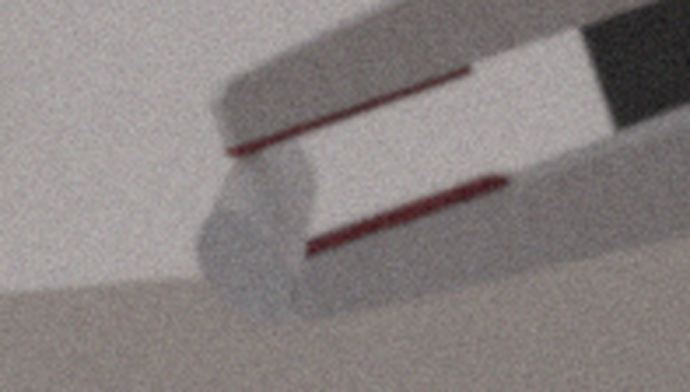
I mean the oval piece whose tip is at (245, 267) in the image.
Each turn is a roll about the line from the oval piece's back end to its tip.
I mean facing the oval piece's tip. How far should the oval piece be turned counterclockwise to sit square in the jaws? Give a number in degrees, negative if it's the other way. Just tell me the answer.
-13
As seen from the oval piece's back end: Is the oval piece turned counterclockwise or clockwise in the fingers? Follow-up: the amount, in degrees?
clockwise, 13°
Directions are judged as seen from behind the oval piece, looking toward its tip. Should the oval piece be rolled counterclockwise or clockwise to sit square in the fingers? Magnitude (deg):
counterclockwise, 13°
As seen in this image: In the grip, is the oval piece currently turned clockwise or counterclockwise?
counterclockwise
